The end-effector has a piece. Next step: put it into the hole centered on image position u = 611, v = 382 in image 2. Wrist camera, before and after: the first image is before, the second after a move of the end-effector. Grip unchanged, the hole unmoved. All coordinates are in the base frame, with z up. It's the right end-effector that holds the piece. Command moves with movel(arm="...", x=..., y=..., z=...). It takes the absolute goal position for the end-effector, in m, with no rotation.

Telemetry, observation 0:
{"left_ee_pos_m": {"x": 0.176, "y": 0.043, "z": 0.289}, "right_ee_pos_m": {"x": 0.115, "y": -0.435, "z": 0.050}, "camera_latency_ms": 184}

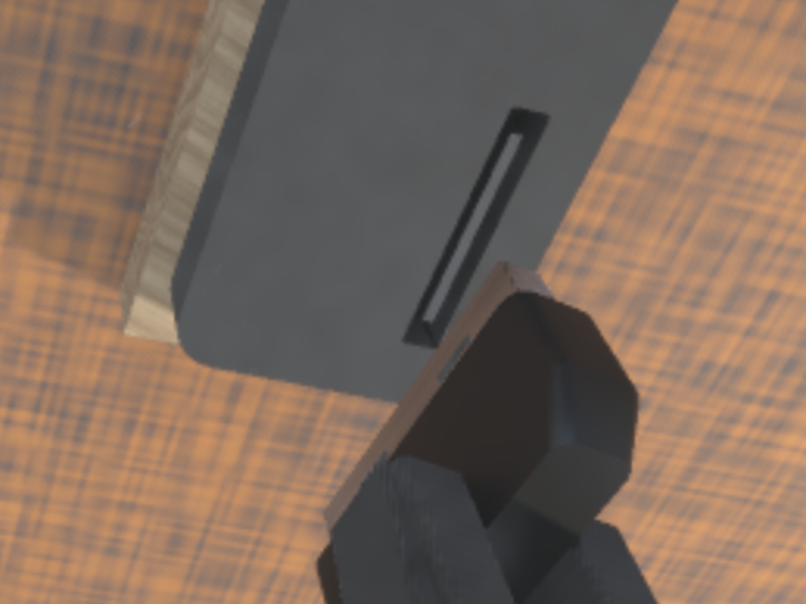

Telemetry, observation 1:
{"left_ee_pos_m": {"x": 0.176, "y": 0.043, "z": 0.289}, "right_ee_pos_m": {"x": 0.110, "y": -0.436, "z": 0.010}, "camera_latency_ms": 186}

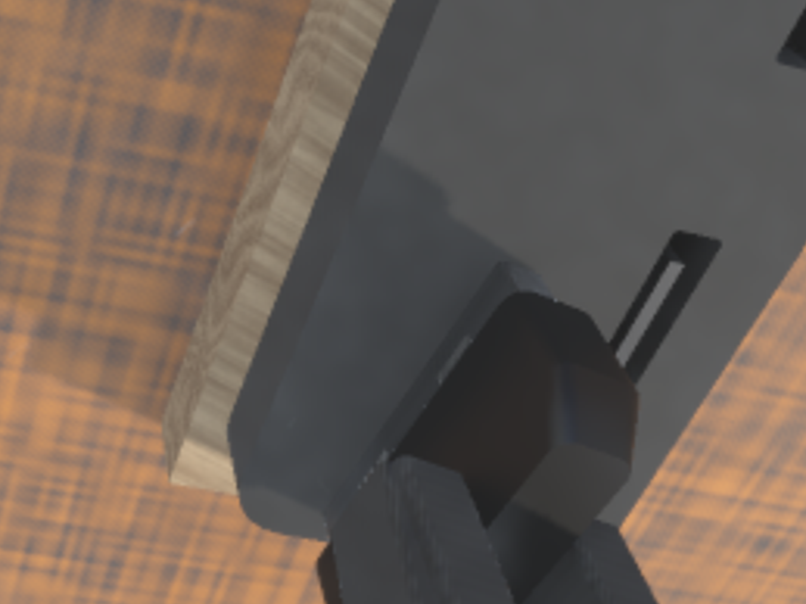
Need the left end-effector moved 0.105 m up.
movel(arm="left", x=0.176, y=0.043, z=0.394)

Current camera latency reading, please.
186 ms

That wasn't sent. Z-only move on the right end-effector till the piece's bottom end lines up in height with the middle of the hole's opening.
movel(arm="right", x=0.110, y=-0.436, z=0.010)
